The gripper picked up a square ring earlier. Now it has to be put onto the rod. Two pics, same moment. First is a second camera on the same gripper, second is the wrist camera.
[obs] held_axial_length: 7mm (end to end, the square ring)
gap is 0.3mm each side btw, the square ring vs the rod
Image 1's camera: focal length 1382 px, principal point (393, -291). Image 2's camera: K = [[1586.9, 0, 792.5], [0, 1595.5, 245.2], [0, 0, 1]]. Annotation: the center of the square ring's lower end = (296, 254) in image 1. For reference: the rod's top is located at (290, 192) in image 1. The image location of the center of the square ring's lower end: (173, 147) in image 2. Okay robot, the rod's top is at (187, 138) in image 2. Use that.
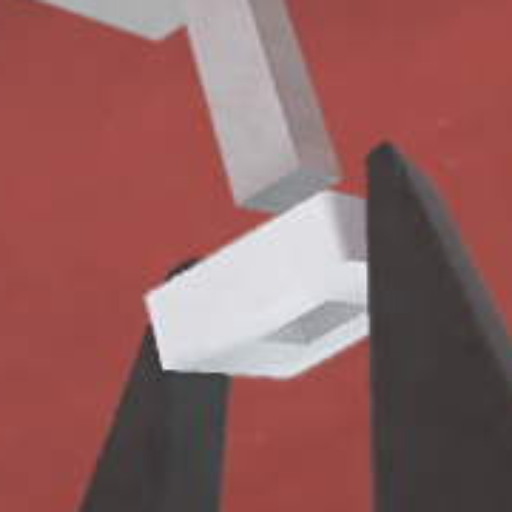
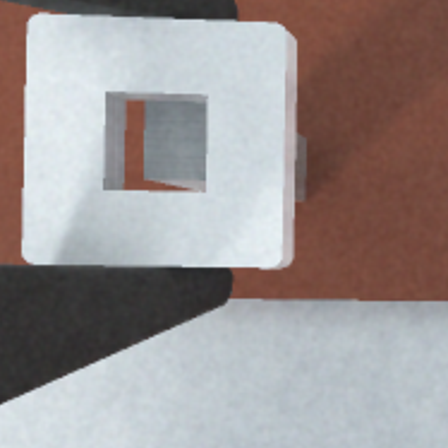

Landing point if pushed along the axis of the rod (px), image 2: (187, 152)
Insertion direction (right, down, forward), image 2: [-0.16, 0.01, 0.99]
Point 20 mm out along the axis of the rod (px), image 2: (134, 118)
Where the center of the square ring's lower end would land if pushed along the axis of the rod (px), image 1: (279, 198)
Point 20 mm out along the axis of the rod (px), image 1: (352, 398)
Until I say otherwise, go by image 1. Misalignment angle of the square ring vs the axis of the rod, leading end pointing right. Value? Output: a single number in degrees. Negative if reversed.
0
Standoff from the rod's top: 5.7 mm
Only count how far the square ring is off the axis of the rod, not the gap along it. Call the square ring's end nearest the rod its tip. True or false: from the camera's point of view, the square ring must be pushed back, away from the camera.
False
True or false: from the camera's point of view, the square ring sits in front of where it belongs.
False
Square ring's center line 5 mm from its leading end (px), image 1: (311, 304)
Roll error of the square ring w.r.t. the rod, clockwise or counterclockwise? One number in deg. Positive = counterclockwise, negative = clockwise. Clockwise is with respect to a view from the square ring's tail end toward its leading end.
0
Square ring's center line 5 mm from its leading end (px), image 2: (160, 143)
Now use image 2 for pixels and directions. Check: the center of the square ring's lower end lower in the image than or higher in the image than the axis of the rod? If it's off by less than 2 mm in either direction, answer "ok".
ok
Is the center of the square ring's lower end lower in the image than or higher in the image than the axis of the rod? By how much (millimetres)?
1.3 mm lower
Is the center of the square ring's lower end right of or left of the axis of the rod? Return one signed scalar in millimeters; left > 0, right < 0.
0.0
